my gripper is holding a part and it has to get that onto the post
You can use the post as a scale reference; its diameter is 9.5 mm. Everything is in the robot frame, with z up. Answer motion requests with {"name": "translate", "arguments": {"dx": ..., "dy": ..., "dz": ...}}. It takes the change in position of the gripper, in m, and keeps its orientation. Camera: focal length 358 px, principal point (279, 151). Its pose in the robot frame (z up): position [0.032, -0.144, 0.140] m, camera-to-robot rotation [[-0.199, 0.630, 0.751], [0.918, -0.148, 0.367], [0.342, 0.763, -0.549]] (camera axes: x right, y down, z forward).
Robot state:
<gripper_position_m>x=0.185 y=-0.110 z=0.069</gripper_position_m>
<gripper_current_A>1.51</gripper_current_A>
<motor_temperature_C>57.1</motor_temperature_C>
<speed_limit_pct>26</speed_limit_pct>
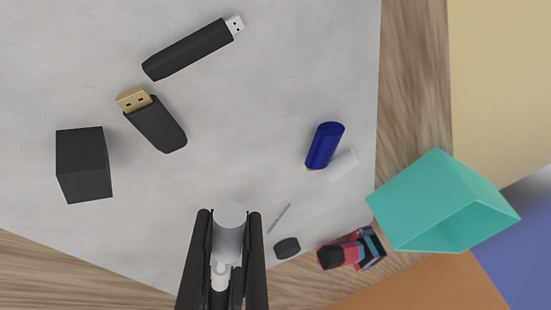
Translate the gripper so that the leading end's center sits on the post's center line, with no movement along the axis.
{"name": "translate", "arguments": {"dx": 0.001, "dy": -0.001, "dz": -0.004}}
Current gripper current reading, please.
1.51 A
